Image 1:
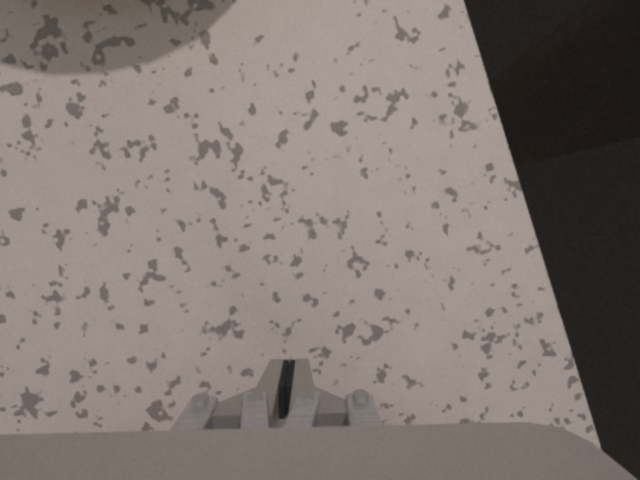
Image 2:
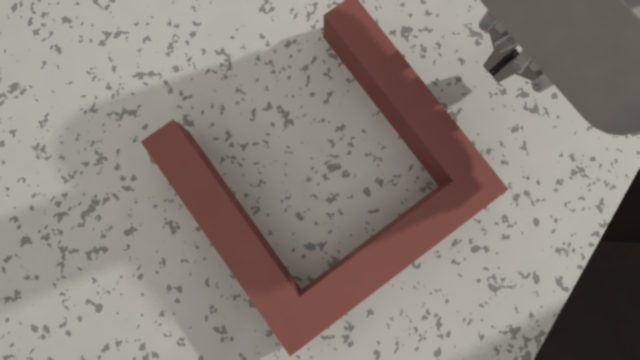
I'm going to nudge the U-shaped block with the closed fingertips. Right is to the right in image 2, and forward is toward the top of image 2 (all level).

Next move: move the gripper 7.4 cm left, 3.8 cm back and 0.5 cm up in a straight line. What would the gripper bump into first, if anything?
The U-shaped block
